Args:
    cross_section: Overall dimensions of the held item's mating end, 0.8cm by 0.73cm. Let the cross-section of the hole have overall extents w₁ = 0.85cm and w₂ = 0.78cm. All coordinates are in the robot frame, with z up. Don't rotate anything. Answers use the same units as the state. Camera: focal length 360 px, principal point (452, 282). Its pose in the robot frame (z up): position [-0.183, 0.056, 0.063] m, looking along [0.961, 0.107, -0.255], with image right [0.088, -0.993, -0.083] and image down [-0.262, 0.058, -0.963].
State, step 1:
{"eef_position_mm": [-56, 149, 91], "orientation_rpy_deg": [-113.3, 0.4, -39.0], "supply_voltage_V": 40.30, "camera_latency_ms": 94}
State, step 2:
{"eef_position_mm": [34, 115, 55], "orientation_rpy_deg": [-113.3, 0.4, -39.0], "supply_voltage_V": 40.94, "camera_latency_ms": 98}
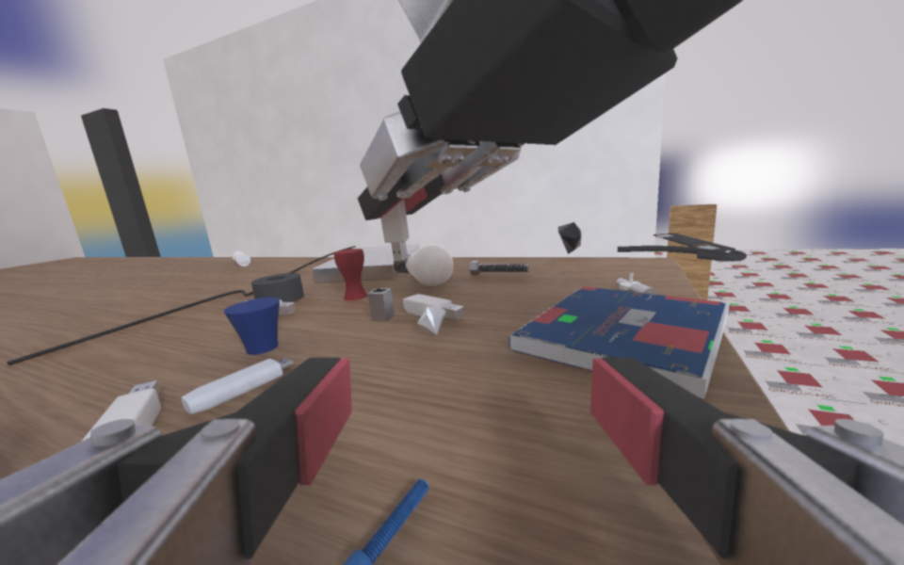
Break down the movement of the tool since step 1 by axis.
[90, -34, -36]

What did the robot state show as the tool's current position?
[34, 115, 55]
